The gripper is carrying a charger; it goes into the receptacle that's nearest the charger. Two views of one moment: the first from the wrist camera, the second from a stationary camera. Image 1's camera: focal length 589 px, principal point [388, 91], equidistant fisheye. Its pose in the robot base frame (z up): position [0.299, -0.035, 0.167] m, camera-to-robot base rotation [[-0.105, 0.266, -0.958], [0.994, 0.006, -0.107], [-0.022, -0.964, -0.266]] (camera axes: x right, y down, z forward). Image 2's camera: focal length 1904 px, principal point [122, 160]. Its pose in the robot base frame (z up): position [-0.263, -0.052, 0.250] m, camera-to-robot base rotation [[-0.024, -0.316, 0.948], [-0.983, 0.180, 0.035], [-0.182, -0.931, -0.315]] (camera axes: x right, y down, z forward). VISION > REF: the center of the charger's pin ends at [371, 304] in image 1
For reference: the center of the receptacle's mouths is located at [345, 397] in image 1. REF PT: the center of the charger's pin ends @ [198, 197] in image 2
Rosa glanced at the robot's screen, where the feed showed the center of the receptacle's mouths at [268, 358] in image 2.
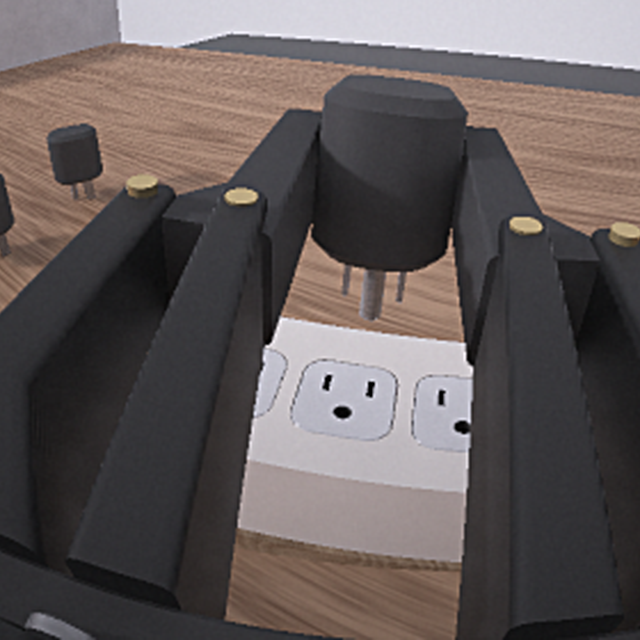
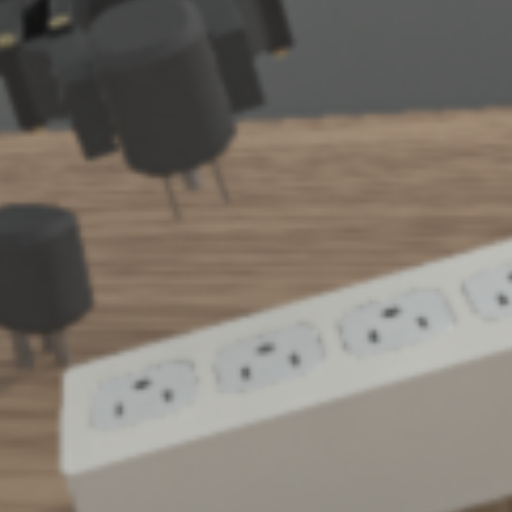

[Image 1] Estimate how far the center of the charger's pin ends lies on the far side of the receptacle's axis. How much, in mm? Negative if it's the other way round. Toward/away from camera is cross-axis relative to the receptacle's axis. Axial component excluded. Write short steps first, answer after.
Image 1: tip at [371, 304], receptacle at [345, 397]
Image 2: tip at [198, 197], receptacle at [268, 358]
Let g be the gap along the axis, d the offset away from image 1's camera, and s the offset to the right in image 1
s ≈ 4.3 mm
In image 1 it looks 22.1 mm out along the axis: 0.69 g + 0.72 d - 0.01 s = 22.1
In image 2 it looks 43.6 mm out along the axis: 0.91 g - 0.42 d - 0.03 s = 43.6
Solving: g = 43.2 mm, d = -10.6 mm
Answer: -10.6
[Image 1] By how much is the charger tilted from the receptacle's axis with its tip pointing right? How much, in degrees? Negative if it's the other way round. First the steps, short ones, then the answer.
Tip at [371, 304]
50 mm back along its center line: [398, 87]
If it were straight, that would be at [391, 94]
The difference has a component of 6.5 px right
At about 4.99 px/mm, that's 6.5 / 4.99 = 1.3 mm
Its tail end leans asin(1.3 / 50) = 1° that way, so its tip points left
Answer: -1
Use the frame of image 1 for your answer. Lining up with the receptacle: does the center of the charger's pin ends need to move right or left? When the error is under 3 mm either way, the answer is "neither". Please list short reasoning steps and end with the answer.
Tip at [371, 304], receptacle at [345, 397]
Gap along the axis ≈ 43.2 mm
Pushed straight in, it lands at [359, 426]
Its miss has a component of 15.5 px right
Scale that way ≈ 3.64 px/mm
Offset = 15.5 / 3.64 = 4.3 mm
Answer: left
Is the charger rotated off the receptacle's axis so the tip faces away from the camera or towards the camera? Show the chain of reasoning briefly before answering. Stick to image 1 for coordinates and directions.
If it were straight, the charger would be seen about 53° from end-on
It's seen about 62° from end-on
Its tail end leans 62 - 53 = 9° away from the camera, so its tip points towards the camera
Answer: towards
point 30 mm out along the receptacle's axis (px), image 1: [352, 318]
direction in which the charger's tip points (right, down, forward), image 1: [-0.12, 0.98, 0.13]
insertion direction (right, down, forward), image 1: [-0.09, 0.96, 0.28]
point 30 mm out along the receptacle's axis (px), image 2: [235, 253]
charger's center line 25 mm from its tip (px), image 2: [169, 113]
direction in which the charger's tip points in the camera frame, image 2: [0.30, 0.85, 0.44]
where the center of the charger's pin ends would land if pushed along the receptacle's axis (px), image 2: [245, 347]
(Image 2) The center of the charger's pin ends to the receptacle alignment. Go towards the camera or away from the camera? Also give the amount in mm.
10.5 mm towards
